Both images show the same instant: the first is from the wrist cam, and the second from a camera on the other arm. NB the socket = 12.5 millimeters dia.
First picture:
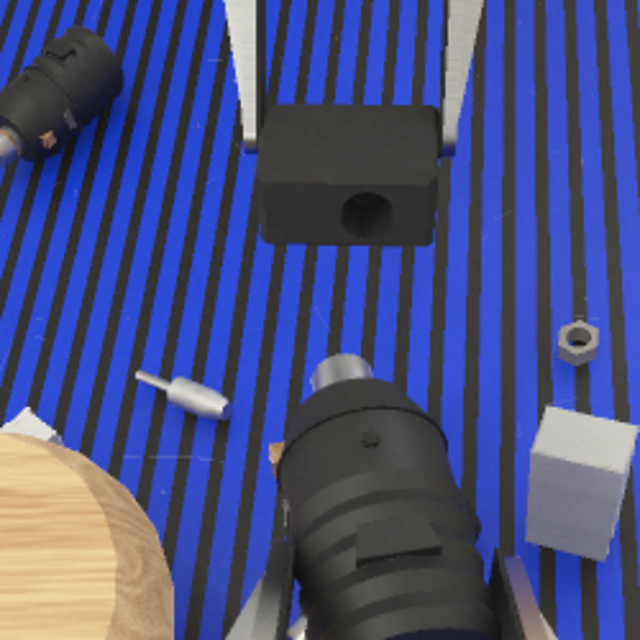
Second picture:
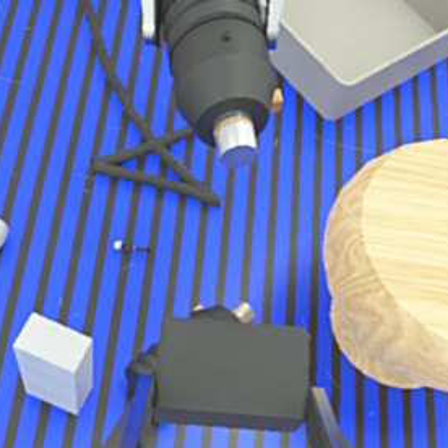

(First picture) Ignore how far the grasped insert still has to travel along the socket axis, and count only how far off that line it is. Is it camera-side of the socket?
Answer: Yes.

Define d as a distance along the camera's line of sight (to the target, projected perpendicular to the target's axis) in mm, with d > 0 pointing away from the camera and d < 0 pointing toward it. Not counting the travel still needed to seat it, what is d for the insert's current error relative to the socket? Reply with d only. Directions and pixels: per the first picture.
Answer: -5.0

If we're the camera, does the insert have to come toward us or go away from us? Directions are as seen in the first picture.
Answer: away from us

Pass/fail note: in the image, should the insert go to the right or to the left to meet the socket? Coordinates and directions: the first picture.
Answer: To the right

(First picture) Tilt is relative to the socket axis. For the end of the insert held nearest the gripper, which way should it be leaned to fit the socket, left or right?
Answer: left

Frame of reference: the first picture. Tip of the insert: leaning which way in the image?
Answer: Left

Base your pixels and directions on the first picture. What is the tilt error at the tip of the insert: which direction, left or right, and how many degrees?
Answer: Left, 13°
